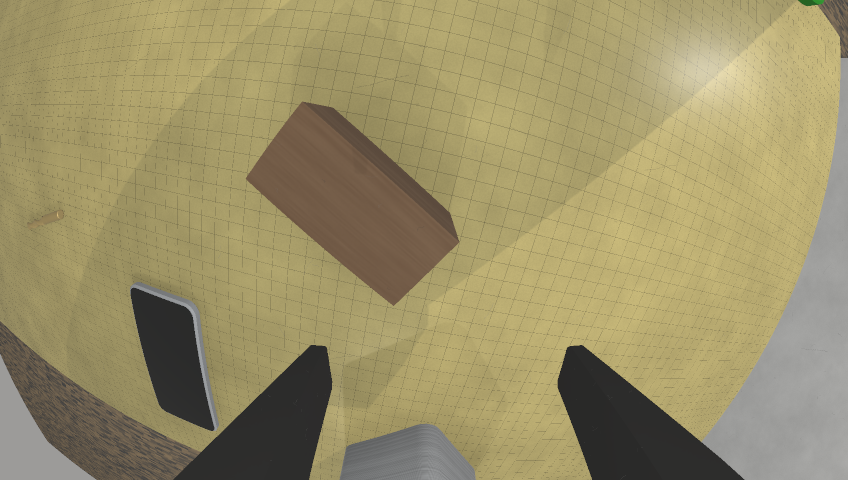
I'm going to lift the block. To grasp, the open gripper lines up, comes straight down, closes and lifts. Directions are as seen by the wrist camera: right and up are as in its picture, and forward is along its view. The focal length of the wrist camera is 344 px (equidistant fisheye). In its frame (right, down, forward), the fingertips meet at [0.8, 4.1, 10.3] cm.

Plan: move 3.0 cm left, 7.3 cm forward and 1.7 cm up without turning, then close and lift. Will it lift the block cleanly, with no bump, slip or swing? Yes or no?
No

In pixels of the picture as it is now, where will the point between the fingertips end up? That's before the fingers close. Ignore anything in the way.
[381, 285]

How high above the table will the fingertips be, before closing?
2.6 cm

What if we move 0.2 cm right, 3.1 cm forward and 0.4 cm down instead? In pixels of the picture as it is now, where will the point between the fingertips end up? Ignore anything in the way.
[448, 352]

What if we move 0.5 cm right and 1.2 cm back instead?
[469, 386]

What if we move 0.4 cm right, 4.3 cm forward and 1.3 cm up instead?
[451, 304]

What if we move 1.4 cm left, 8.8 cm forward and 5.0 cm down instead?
[413, 393]

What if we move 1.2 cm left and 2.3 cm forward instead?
[413, 348]

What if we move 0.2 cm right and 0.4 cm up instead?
[454, 358]

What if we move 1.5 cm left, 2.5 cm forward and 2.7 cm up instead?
[403, 275]
